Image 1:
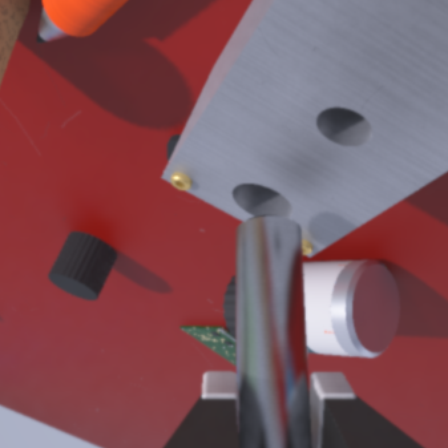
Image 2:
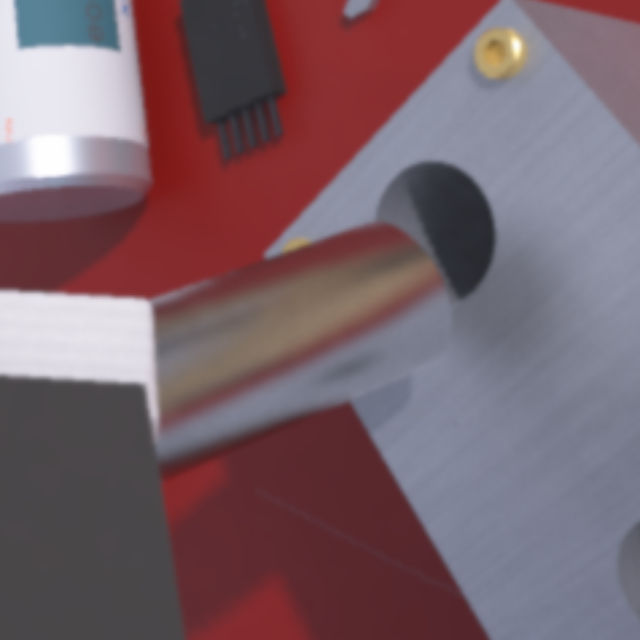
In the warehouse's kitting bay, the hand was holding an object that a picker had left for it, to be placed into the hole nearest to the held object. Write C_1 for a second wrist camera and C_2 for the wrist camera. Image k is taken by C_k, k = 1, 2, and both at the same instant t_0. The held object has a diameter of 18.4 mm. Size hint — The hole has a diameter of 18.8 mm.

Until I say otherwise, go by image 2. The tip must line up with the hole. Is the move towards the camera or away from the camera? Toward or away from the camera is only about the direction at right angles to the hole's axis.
away
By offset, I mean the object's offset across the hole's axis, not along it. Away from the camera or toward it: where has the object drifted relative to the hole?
Toward it
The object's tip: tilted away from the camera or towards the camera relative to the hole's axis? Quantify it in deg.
11° towards
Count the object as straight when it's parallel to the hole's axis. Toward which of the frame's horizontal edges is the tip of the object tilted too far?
Toward the top edge
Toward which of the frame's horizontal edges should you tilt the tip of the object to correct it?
Toward the bottom edge
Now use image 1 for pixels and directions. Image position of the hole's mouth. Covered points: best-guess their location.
x=262, y=202
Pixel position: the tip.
x=268, y=228
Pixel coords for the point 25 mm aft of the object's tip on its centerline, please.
x=270, y=313
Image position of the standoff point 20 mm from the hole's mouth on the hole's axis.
x=238, y=261
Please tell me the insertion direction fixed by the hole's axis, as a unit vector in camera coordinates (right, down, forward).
[0.35, -0.88, 0.33]
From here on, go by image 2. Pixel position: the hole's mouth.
x=432, y=232
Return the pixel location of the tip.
x=400, y=291
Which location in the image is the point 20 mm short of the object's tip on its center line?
x=274, y=341
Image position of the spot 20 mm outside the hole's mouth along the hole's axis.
x=331, y=227
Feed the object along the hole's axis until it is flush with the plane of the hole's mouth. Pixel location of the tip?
x=452, y=291
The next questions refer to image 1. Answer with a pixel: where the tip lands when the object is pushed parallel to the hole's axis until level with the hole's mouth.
x=280, y=197
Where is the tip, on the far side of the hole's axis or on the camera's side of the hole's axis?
camera's side
